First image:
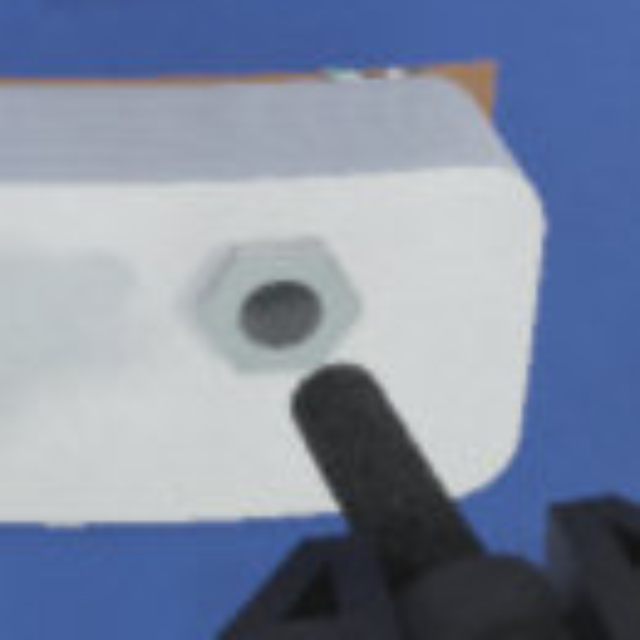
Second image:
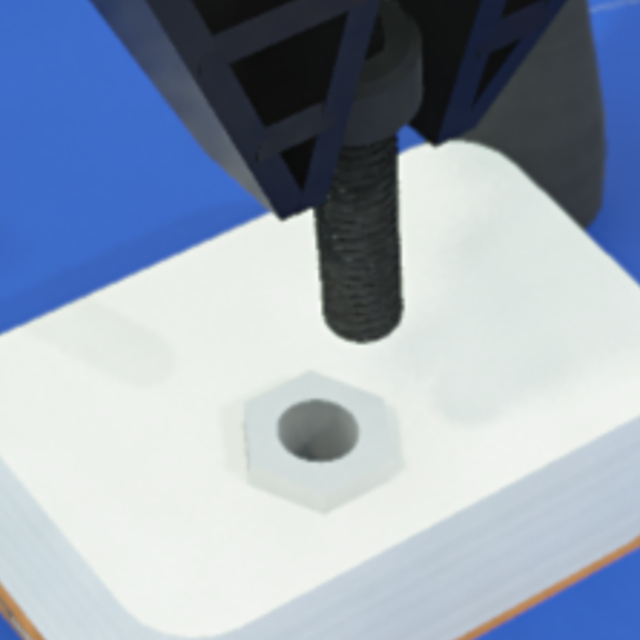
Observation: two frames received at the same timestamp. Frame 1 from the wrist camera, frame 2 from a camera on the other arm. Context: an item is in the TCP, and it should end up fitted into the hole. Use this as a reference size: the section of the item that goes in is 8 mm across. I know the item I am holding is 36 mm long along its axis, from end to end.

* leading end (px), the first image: (332, 396)
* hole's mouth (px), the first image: (280, 315)
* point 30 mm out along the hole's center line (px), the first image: (329, 499)
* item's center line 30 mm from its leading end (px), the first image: (466, 623)
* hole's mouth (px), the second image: (318, 430)
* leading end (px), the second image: (363, 312)
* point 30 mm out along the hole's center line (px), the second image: (333, 217)
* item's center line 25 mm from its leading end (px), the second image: (351, 127)
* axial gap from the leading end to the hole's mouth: 24 mm
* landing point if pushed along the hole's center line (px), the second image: (348, 476)
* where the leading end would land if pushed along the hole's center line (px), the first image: (292, 259)
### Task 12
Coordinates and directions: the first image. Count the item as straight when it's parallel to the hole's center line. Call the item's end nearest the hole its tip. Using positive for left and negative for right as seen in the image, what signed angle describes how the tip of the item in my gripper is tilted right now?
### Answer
8°
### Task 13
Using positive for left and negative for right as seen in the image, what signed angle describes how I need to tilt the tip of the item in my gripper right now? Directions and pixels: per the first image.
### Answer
-8°
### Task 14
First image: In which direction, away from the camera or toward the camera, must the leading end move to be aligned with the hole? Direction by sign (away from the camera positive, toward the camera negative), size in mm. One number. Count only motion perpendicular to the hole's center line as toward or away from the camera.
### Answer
6
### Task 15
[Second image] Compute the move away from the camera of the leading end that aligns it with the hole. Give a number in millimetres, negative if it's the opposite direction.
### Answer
6
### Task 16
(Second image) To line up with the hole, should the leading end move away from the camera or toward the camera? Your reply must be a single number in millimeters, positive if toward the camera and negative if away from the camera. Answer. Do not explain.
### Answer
-6
